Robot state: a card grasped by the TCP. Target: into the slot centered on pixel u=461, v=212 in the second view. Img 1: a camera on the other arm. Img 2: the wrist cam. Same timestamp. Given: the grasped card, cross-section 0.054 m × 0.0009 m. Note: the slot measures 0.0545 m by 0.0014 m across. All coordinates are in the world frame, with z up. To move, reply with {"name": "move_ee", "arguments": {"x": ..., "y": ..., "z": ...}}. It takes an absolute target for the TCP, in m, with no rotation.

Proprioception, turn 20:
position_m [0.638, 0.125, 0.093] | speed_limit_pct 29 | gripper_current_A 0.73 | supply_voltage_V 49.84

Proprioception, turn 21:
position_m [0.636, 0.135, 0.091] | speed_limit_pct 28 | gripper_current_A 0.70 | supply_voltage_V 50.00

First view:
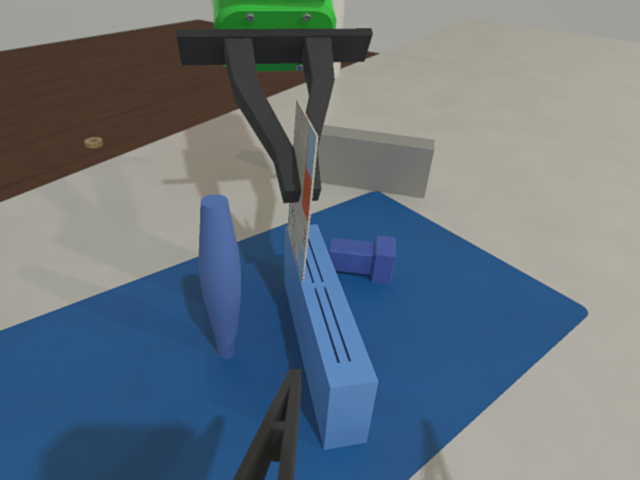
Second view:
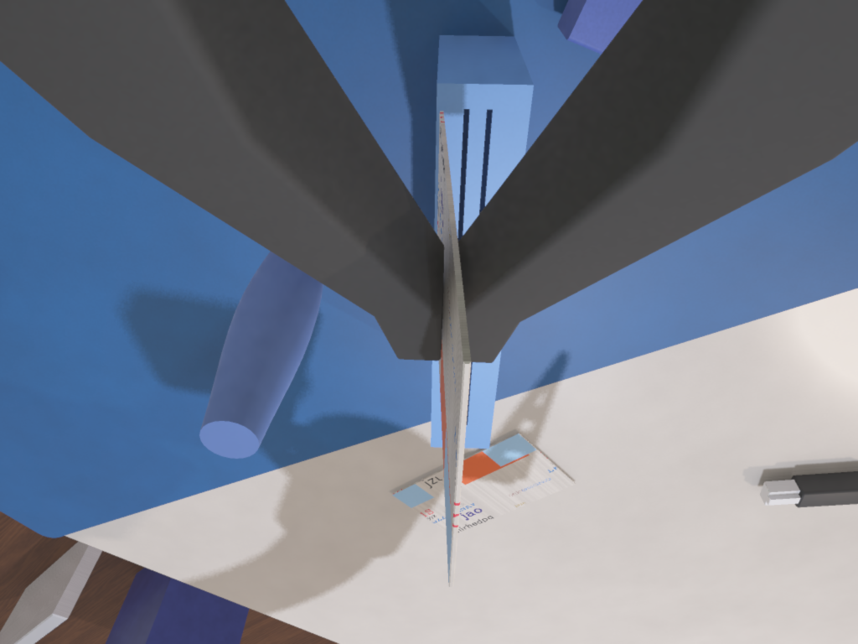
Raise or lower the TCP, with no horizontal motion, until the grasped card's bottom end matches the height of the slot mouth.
{"name": "move_ee", "arguments": {"x": 0.636, "y": 0.135, "z": 0.090}}

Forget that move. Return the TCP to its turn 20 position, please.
{"name": "move_ee", "arguments": {"x": 0.638, "y": 0.125, "z": 0.093}}

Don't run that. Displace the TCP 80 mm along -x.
{"name": "move_ee", "arguments": {"x": 0.556, "y": 0.135, "z": 0.091}}
